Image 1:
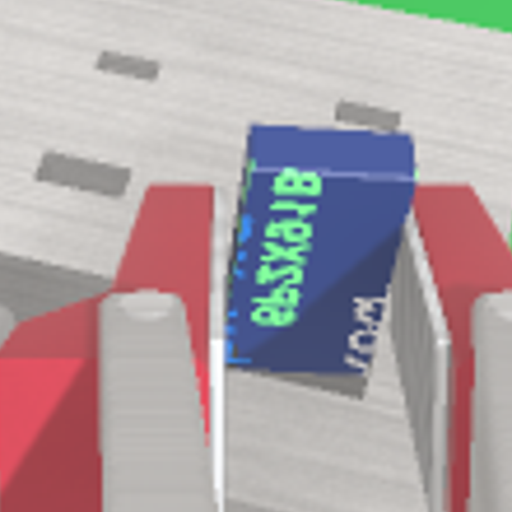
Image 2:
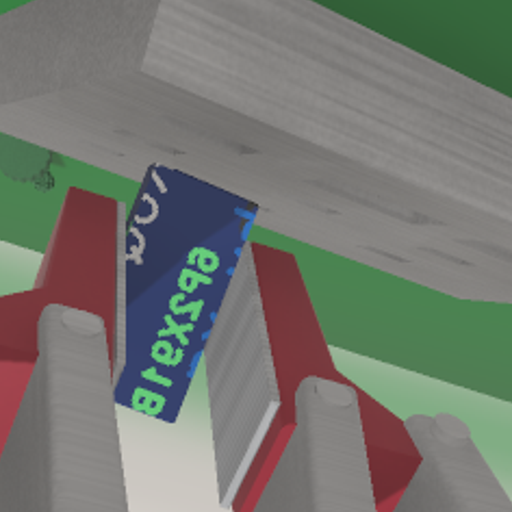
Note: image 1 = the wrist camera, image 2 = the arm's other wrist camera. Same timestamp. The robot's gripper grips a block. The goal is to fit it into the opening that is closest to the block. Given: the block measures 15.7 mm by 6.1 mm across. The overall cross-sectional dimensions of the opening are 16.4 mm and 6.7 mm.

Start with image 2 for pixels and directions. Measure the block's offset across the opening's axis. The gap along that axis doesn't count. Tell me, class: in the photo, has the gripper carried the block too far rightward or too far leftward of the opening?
It has carried it too far rightward.
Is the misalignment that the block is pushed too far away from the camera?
No
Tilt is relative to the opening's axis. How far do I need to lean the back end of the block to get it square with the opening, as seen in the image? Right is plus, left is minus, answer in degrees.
6°
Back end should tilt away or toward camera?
toward
